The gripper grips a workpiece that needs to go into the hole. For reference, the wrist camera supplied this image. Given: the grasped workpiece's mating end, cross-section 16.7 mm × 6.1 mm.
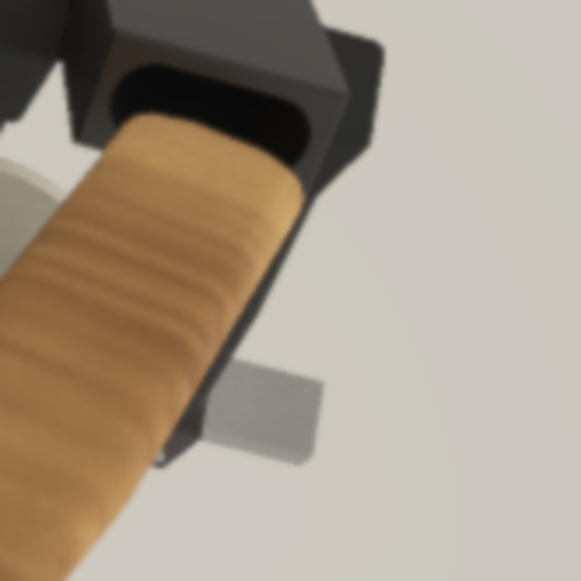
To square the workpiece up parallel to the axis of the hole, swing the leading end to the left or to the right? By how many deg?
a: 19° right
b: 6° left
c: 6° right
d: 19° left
d
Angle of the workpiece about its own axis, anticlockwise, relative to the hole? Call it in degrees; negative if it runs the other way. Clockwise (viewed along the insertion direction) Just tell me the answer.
1
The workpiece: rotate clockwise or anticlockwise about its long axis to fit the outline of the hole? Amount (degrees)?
1° clockwise
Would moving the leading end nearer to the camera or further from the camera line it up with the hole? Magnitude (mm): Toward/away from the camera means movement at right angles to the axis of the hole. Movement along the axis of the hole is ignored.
1.7 mm nearer
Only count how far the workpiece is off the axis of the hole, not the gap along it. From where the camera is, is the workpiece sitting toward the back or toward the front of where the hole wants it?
back
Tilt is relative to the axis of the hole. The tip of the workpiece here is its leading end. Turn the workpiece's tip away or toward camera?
toward
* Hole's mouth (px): (210, 121)
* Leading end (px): (220, 156)
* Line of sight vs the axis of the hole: 24°
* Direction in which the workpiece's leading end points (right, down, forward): [0.35, -0.49, 0.80]
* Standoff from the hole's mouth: 3.9 mm
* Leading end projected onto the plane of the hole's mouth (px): (215, 138)
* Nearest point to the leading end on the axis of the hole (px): (215, 138)
